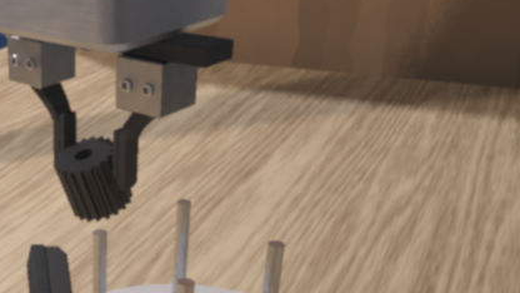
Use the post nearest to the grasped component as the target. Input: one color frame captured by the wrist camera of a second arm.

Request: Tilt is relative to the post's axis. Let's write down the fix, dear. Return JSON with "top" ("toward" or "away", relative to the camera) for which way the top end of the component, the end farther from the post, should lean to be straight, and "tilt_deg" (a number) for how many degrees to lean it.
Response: {"top": "away", "tilt_deg": 10}
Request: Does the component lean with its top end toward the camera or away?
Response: toward
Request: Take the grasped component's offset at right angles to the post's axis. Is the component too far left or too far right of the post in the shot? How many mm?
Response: Right, 0.7 mm
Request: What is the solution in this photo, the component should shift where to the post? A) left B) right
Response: A
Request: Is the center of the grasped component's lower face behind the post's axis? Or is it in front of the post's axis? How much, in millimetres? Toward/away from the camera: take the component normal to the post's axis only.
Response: In front, 3.3 mm
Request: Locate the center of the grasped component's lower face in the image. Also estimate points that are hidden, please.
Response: x=102, y=202
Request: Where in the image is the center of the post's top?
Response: x=99, y=232
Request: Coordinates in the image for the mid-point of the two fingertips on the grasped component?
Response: x=93, y=176
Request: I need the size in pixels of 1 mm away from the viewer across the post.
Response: 1.3
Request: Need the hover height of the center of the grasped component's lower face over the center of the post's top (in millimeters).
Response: 14.3 mm
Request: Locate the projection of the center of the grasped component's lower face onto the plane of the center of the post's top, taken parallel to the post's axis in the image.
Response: x=102, y=236
